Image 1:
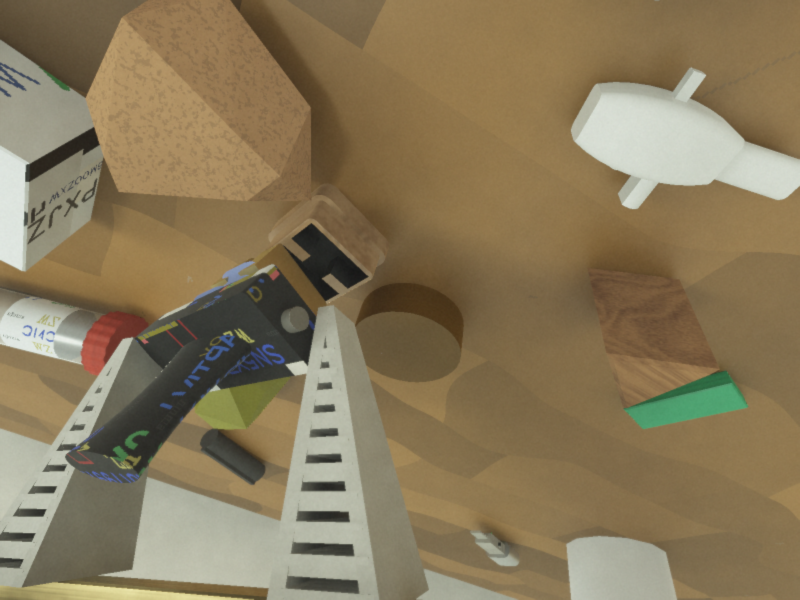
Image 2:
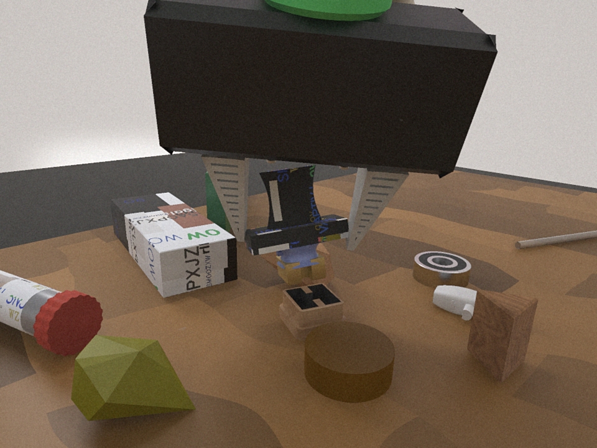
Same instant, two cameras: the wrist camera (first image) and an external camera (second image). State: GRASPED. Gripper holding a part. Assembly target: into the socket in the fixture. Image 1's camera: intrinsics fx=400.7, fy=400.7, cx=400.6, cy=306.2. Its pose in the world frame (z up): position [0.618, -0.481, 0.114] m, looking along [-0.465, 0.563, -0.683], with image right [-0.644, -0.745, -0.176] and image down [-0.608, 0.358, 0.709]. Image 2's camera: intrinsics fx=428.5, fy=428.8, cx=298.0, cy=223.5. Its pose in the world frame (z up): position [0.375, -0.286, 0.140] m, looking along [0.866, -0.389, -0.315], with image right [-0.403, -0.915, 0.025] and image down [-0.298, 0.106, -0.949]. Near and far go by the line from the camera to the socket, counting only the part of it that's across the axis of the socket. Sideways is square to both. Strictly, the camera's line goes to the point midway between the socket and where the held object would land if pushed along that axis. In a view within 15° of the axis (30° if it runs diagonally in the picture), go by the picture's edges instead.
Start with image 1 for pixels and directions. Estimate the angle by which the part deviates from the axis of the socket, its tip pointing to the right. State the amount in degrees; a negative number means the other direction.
+12
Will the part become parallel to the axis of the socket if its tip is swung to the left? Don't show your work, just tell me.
Yes
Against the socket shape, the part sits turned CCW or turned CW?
CW
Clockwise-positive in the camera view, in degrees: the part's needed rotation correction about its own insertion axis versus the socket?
-7°
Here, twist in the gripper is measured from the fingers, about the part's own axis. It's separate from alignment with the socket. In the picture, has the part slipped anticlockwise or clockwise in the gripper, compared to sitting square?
anticlockwise
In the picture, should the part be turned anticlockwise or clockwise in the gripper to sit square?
clockwise
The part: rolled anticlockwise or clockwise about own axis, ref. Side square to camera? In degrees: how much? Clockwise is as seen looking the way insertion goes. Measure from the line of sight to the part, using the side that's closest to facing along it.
Clockwise, 14 degrees
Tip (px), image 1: (282, 283)
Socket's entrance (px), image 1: (316, 267)
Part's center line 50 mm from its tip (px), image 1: (158, 407)
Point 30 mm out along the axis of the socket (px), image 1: (282, 335)
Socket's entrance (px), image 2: (312, 296)
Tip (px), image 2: (301, 276)
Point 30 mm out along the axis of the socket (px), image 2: (314, 249)
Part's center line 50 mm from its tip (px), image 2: (291, 194)
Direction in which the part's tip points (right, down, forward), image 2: [0.13, 0.98, 0.18]
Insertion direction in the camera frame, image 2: [-0.02, 0.95, 0.32]
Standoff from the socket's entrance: 10.8 mm
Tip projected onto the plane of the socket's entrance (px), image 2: (301, 292)
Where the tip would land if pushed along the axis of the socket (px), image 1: (294, 261)
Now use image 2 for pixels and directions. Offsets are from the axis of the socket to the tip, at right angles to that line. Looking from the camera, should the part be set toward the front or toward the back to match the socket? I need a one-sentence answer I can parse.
It should be set toward the front.
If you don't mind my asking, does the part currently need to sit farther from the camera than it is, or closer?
closer
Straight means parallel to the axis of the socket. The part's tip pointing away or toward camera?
toward
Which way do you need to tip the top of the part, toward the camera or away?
toward
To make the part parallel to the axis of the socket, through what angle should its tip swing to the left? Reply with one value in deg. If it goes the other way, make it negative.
+9
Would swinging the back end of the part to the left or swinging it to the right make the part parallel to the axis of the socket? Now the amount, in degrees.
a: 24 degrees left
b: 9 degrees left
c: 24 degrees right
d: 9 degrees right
d
